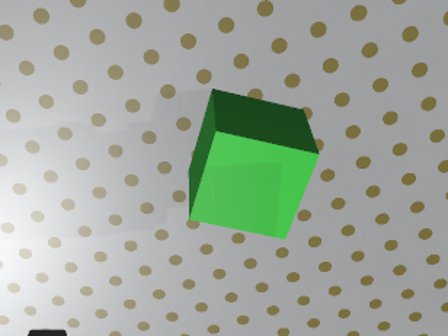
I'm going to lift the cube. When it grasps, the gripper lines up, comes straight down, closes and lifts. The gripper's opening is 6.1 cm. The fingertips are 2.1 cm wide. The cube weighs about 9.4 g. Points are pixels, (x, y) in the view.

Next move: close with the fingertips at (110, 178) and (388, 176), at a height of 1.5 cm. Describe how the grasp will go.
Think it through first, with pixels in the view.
Way in: clear.
The fingers overlap it by 0.7 cm from their tips.
Width at the pads: 2.6 cm
Once gripped, the pads press on it head-on.
Weight: about 9.4 g
Center of mass: (248, 162), 0.2 cm horizontally from the middle of where it's gripped
The pads can hold that.
Answer: It's held firmly, and lifts cleanly.
